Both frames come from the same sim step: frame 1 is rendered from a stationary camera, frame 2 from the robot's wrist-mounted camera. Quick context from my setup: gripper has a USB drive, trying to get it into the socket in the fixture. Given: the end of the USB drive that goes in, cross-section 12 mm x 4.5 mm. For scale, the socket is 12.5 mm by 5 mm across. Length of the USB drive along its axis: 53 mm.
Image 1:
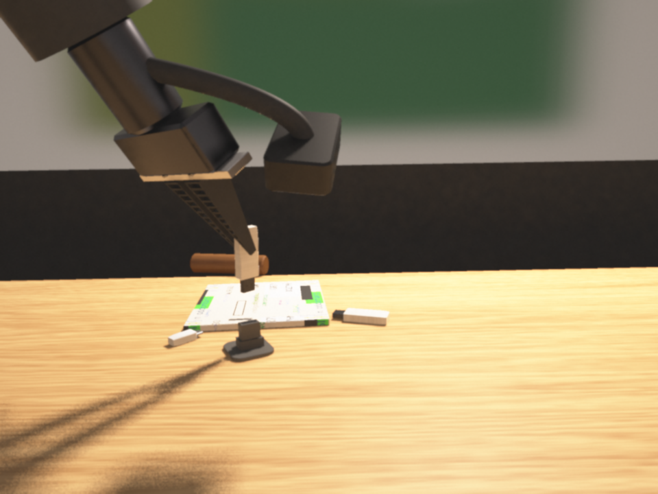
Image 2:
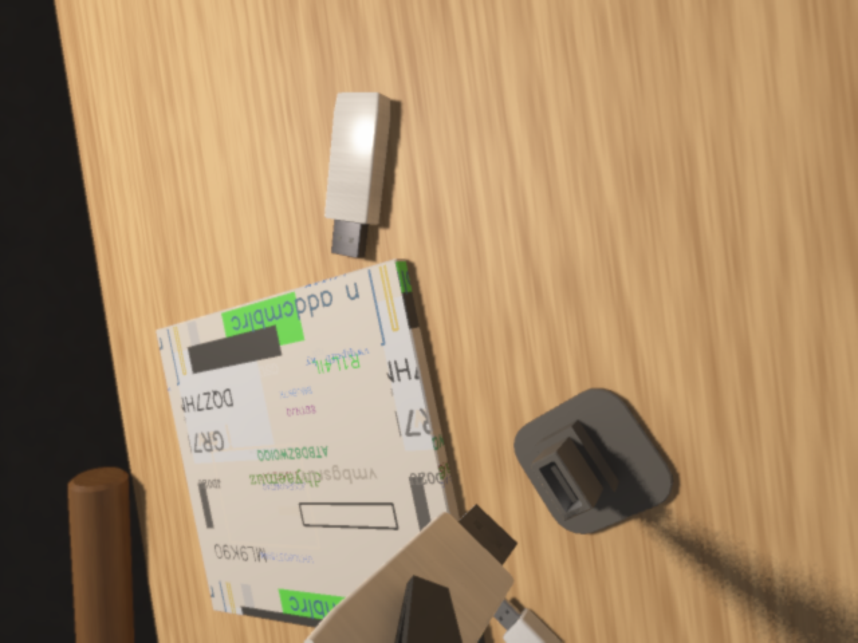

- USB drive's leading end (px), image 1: (247, 291)
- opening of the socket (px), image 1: (248, 321)
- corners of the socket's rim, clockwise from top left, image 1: (240, 322), (255, 319), (257, 321), (242, 324)
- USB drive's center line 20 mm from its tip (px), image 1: (247, 267)
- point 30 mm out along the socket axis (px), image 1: (247, 286)
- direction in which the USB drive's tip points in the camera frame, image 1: [-0.01, 0.98, 0.22]
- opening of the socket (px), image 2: (560, 486)
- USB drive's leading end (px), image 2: (491, 529)
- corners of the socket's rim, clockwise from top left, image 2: (538, 468), (554, 460), (582, 505), (566, 513)
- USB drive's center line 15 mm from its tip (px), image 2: (463, 562)
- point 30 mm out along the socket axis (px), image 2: (518, 543)
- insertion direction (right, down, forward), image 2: [0.50, -0.10, 0.86]
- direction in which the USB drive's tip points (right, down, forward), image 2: [0.48, -0.07, 0.88]
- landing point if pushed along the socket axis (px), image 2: (526, 488)
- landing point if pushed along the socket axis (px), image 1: (249, 318)
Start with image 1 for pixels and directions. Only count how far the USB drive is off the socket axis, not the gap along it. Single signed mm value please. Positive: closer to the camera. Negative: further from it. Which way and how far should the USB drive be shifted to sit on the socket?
9
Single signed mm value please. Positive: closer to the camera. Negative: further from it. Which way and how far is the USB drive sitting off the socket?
-9
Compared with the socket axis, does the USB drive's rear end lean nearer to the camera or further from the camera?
nearer
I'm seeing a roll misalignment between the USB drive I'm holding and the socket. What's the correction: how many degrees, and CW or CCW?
20° CW
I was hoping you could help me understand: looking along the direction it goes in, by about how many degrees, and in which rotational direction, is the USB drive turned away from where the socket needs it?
20° counterclockwise
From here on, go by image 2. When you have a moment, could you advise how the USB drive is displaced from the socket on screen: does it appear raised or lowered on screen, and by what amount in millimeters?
Lowered, 3 mm
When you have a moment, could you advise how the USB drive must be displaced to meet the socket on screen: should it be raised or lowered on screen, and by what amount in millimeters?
Raised, 3 mm
